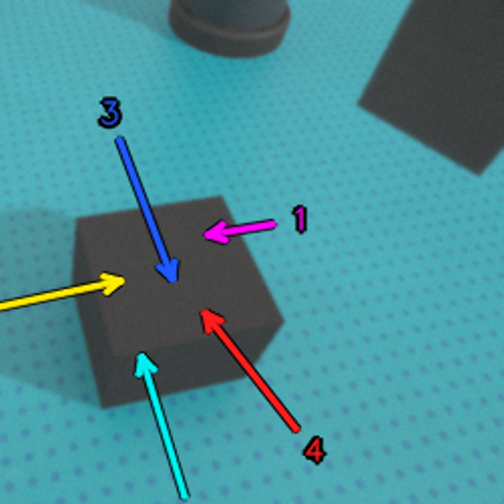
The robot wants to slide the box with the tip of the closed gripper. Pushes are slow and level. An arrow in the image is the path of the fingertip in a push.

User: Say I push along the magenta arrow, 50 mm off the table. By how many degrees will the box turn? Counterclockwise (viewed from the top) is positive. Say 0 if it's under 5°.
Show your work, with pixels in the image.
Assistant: The push goes from (272, 224) to (208, 234).
In the image, it goes mostly left.
The center of mass is at (163, 300). Projected to the push's height, it's at (172, 271).
The push's line passes above the center of mass.
Pushing left, above the center of mass, turns it counterclockwise.
Answer: 19
